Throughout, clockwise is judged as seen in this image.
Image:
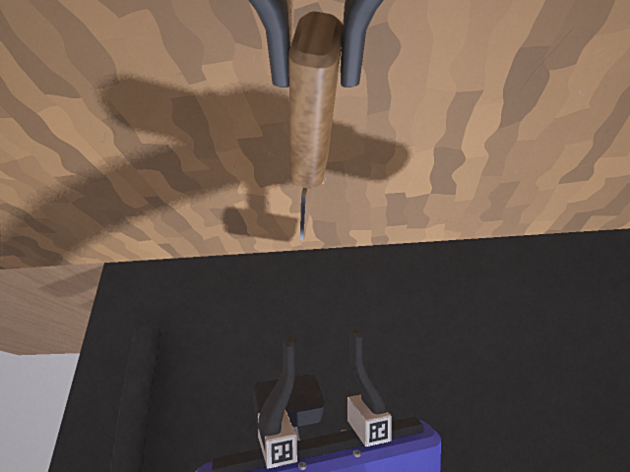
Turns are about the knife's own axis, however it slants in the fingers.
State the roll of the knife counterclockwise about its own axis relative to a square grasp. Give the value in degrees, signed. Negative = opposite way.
-10.3
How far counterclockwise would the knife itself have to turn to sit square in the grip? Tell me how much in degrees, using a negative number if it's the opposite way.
10.3
